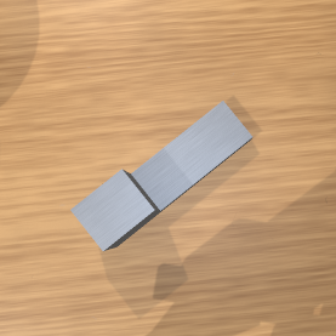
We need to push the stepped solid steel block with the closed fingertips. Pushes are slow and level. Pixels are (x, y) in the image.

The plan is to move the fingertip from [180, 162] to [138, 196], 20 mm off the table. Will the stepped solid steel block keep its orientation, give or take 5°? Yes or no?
Yes
